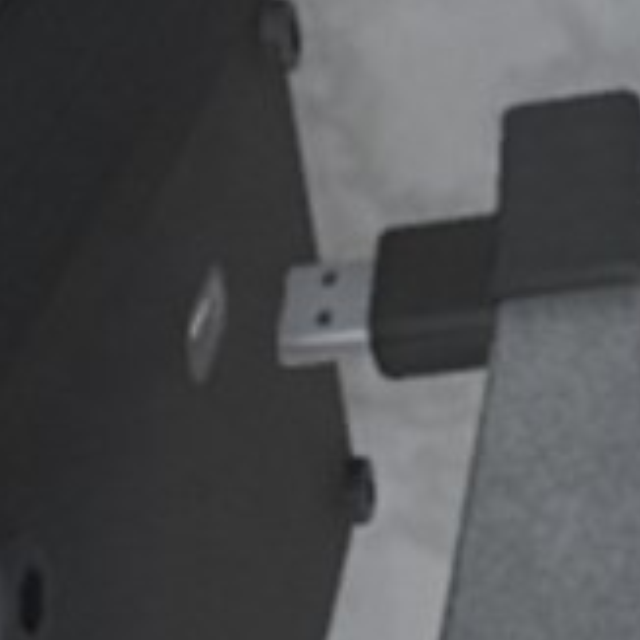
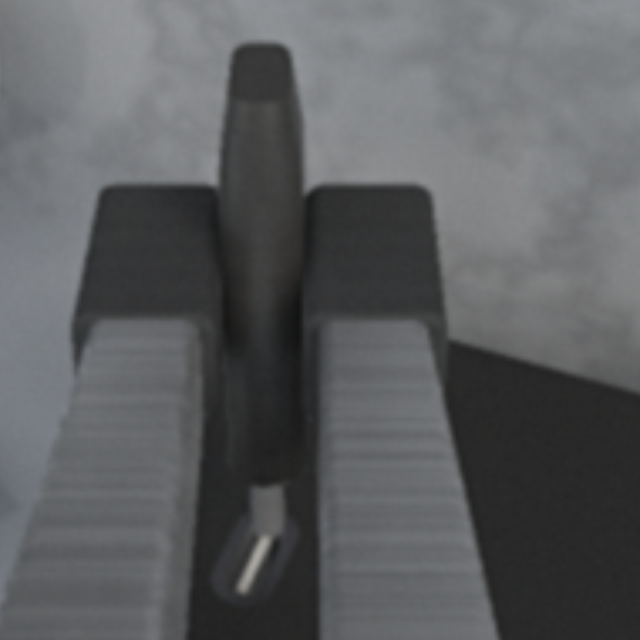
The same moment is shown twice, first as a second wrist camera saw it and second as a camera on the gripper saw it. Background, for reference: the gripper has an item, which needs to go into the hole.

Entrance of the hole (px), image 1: (206,322)
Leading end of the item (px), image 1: (286,316)
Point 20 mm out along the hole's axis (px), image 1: (490,304)
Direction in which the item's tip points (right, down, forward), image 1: [-0.98, 0.14, 0.13]
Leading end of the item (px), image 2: (268,502)
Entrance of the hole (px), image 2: (255,556)
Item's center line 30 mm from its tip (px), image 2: (262,191)
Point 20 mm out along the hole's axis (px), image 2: (278,367)
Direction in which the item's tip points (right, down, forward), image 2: [0.00, 0.85, 0.52]
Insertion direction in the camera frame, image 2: [-0.11, 0.85, 0.52]
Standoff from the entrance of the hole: 5.5 mm
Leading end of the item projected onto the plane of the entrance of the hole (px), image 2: (262,550)
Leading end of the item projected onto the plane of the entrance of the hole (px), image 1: (210,321)

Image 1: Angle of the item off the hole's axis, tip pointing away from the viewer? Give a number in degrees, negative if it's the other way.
5

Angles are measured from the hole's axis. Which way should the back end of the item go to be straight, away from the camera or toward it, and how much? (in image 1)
Away from the camera, 5 degrees.

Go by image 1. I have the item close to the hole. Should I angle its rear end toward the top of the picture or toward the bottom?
Bottom

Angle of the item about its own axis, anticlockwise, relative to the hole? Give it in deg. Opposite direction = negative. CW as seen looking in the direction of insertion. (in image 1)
18

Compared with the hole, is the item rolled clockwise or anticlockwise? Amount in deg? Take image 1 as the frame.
Anticlockwise, 18°

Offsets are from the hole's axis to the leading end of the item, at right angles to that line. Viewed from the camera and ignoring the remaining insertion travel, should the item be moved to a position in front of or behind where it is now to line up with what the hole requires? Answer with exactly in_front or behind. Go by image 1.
in_front

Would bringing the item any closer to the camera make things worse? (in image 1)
No
